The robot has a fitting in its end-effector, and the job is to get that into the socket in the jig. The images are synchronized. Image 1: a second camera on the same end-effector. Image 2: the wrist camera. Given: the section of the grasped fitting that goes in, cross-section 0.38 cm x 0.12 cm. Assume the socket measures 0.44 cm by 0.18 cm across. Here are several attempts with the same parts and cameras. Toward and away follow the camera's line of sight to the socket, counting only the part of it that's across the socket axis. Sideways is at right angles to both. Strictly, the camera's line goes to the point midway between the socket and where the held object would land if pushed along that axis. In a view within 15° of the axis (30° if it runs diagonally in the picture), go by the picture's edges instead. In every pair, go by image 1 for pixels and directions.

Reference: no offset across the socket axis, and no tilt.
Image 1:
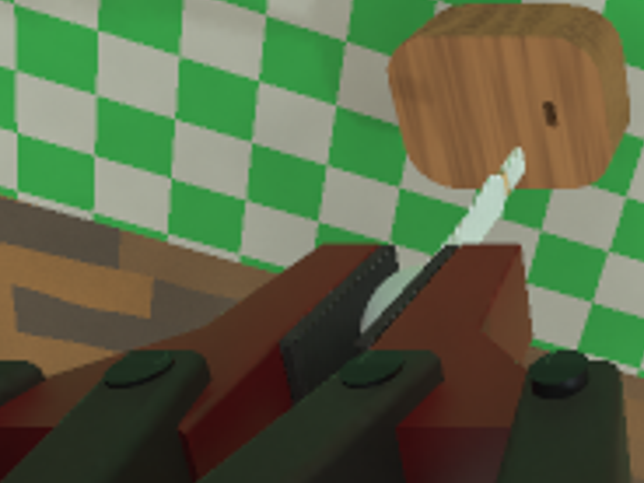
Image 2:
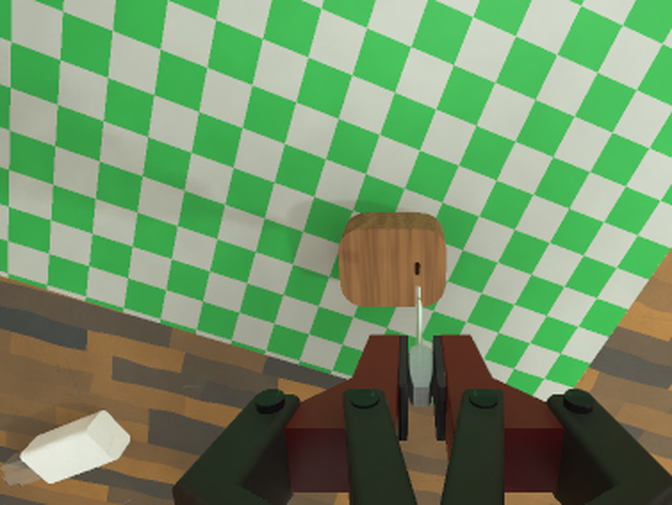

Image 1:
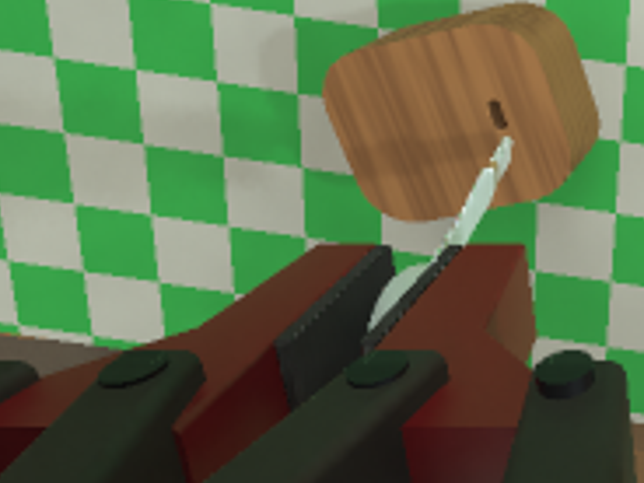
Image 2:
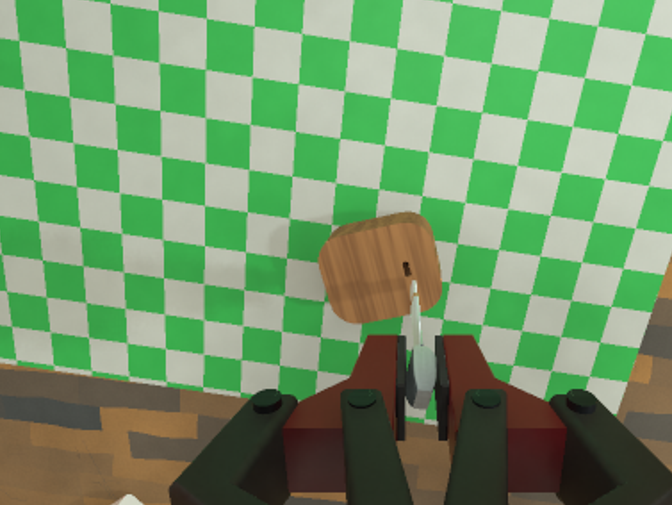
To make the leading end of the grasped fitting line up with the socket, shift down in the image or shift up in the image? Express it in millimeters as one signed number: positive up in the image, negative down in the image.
4
